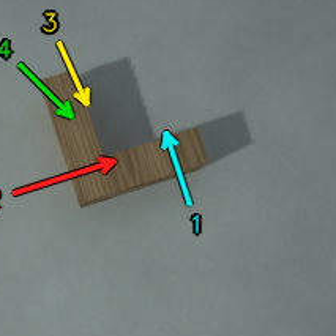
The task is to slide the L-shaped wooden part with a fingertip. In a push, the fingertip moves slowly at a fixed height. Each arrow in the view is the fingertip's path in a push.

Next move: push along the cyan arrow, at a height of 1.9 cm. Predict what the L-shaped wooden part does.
It slides, and turns counterclockwise by about 35° (seen from above).
